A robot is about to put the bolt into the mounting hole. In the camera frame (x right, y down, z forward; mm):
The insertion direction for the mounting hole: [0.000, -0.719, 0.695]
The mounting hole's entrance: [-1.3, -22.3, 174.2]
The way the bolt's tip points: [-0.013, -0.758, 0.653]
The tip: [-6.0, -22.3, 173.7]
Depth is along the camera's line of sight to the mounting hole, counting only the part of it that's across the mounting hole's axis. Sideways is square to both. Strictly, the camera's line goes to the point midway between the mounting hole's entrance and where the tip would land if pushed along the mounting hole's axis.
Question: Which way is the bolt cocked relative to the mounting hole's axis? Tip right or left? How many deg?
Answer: left, 1°
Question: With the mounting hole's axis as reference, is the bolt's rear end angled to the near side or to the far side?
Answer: far side
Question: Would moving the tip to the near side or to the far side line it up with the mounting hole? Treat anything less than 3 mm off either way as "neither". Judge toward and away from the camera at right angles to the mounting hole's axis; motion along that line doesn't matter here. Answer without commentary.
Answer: neither
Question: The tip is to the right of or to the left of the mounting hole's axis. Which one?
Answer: left
